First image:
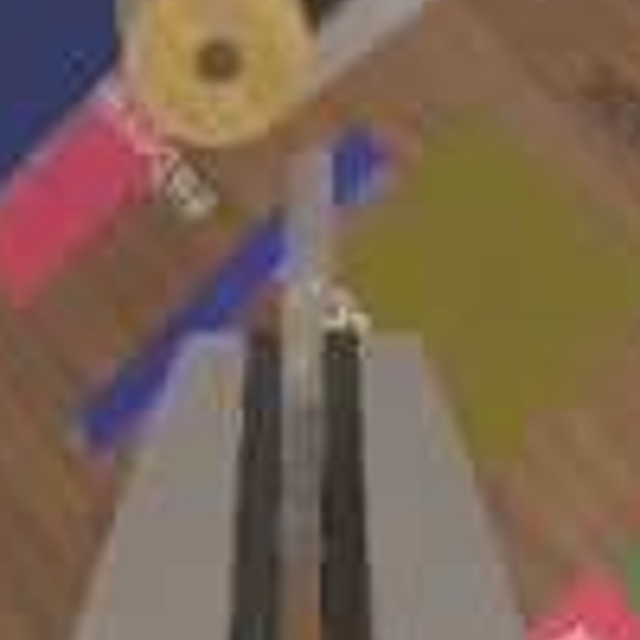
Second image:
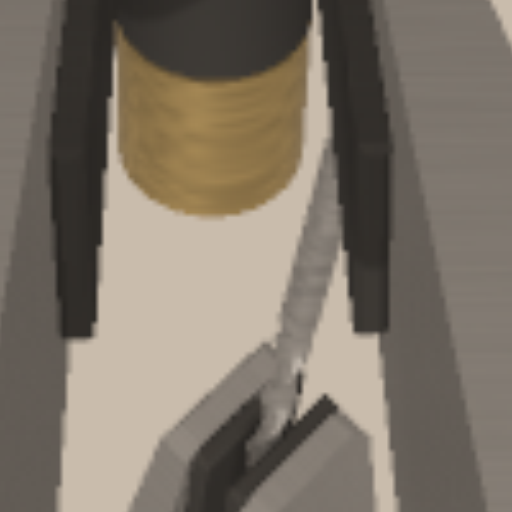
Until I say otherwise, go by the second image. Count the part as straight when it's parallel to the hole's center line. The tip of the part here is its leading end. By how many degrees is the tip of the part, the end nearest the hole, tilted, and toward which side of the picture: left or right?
7° to the right
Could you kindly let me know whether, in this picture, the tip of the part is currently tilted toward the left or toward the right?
The tip is tilted toward the right.
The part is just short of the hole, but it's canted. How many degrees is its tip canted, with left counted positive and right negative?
-7°
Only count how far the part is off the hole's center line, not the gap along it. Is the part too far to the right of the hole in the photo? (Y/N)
Y
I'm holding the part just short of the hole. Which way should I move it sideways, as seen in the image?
Left.
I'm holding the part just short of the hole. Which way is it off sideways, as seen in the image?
Right.
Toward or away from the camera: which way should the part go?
Toward the camera
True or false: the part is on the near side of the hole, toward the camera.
False
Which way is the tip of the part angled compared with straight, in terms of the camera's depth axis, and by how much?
Toward the camera, 2°
